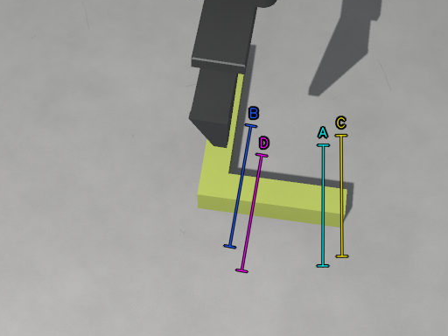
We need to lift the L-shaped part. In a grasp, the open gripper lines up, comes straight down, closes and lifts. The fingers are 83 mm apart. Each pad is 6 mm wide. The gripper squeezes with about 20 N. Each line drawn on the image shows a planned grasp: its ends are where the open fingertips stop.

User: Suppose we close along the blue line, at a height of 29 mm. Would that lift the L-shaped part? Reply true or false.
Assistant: false
